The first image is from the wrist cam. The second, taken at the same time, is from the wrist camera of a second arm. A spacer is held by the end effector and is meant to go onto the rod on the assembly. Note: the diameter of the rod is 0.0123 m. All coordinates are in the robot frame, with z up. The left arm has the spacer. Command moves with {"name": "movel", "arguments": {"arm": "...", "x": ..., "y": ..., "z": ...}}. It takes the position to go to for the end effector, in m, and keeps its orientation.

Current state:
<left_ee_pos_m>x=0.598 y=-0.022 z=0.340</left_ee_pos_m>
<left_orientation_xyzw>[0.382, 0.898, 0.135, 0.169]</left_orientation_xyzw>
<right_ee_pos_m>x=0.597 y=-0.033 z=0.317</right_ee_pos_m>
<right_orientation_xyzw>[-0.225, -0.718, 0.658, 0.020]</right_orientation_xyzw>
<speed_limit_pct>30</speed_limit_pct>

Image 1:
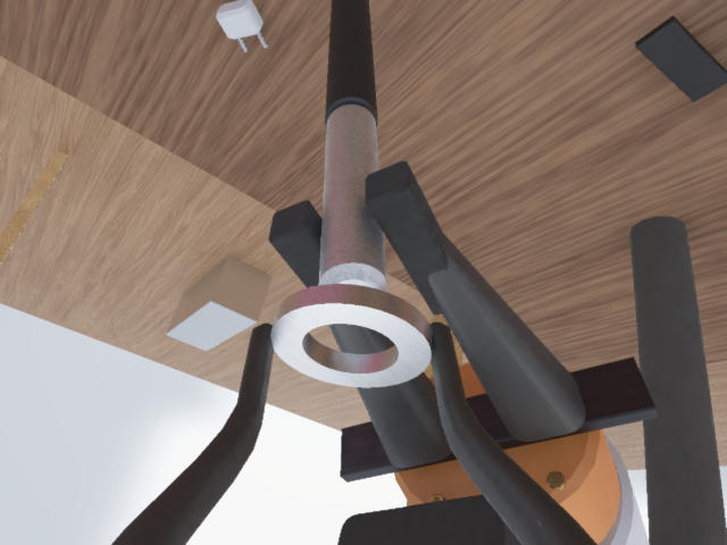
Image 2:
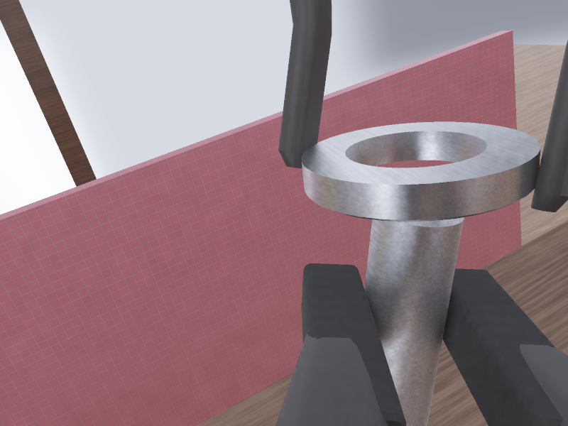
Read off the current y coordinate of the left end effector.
-0.022
